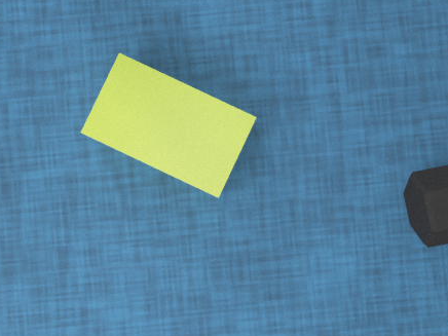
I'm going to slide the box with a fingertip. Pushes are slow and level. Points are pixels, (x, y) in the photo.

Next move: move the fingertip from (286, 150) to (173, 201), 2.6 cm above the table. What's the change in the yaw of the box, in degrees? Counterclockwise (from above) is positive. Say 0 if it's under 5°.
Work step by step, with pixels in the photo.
In the photo, it goes mostly left.
The center of mass is at (171, 127).
The push's line passes below the center of mass.
Pushing left, below the center of mass, turns it clockwise.
Answer: -31
